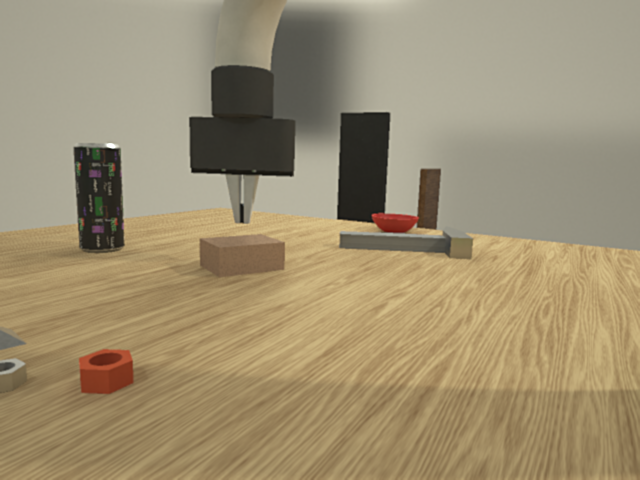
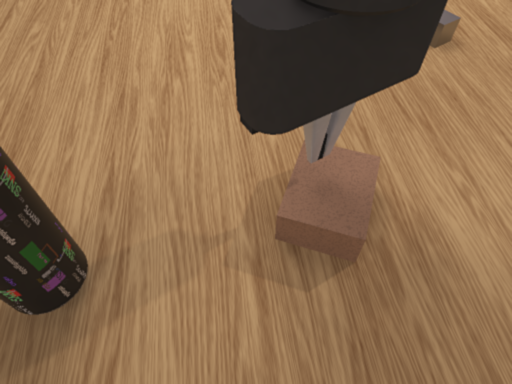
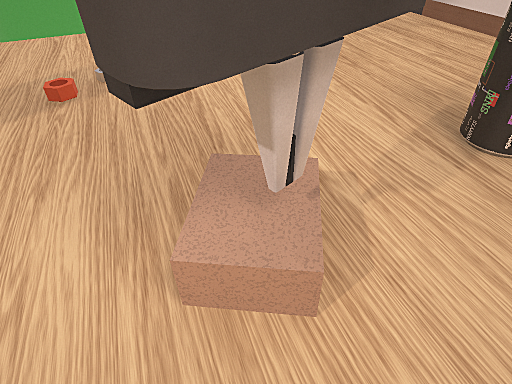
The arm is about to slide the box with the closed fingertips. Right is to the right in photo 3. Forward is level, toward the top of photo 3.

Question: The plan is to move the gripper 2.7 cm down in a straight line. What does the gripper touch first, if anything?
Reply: The box
